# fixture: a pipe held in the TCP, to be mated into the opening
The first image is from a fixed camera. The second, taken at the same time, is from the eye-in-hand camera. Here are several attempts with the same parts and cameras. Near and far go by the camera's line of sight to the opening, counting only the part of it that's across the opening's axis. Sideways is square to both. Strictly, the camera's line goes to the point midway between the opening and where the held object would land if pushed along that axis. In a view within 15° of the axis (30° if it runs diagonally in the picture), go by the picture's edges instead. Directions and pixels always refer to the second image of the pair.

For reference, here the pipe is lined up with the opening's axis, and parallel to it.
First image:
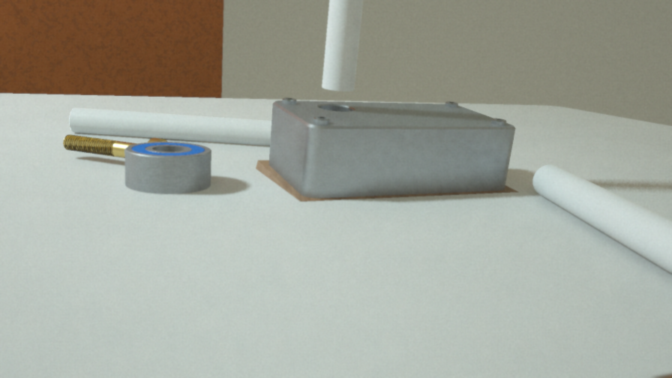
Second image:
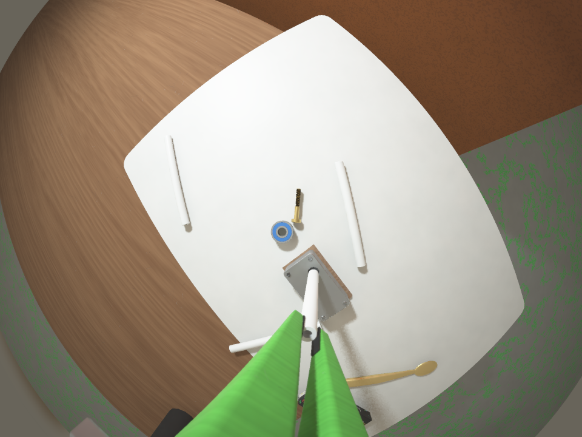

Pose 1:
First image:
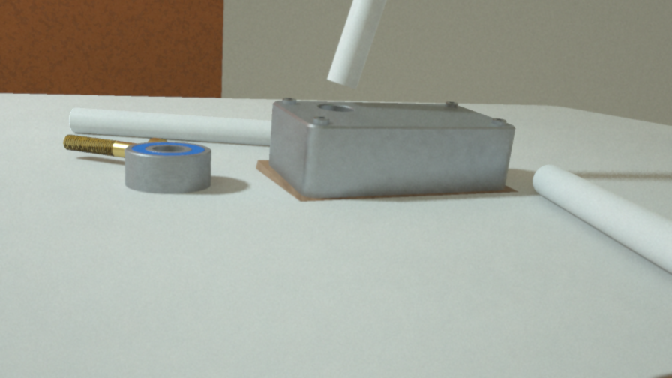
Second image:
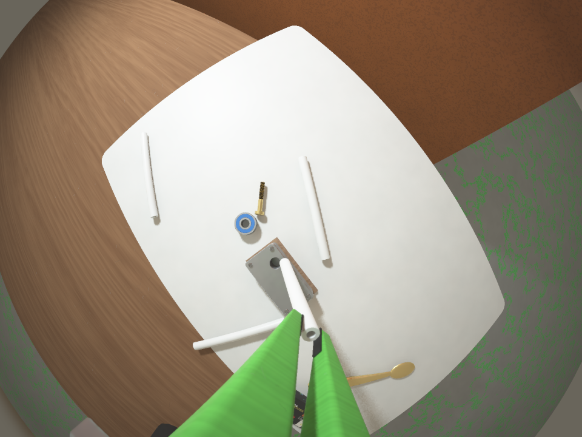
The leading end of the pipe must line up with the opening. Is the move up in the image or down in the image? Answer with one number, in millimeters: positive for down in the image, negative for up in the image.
1.4
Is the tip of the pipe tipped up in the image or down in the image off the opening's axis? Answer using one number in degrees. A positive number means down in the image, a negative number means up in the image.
-11.2

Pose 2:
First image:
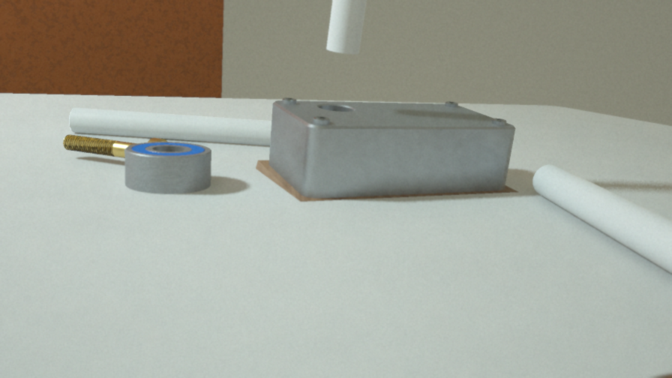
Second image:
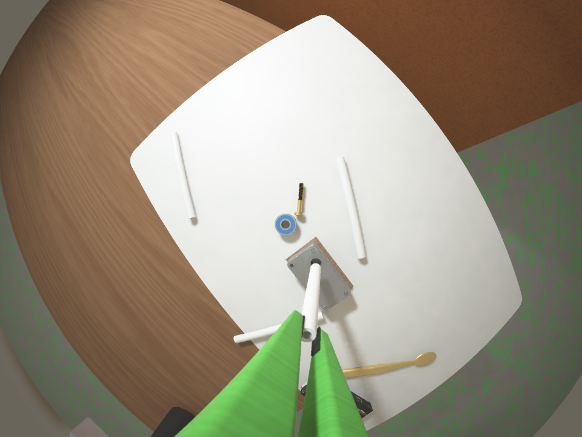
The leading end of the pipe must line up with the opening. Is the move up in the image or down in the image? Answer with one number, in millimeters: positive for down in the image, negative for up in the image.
-0.4
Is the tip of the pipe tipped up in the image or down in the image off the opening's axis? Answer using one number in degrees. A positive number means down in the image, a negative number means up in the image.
-2.7

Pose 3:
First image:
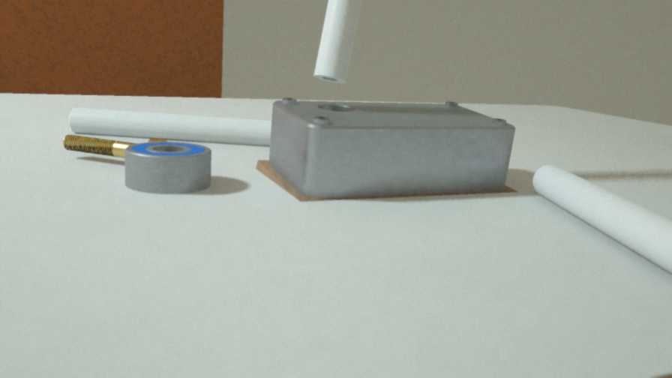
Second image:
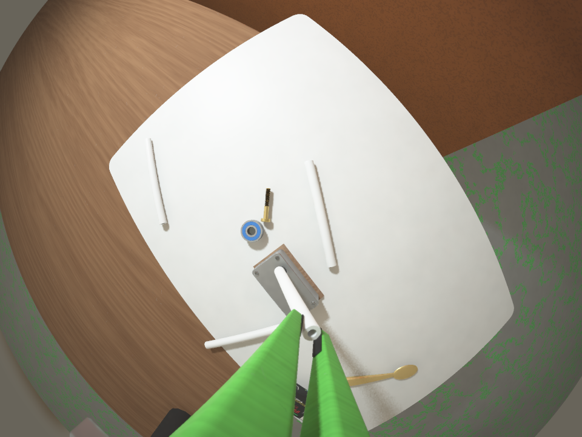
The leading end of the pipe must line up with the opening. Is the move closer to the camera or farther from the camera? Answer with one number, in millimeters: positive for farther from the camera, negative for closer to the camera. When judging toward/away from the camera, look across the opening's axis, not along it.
2.7
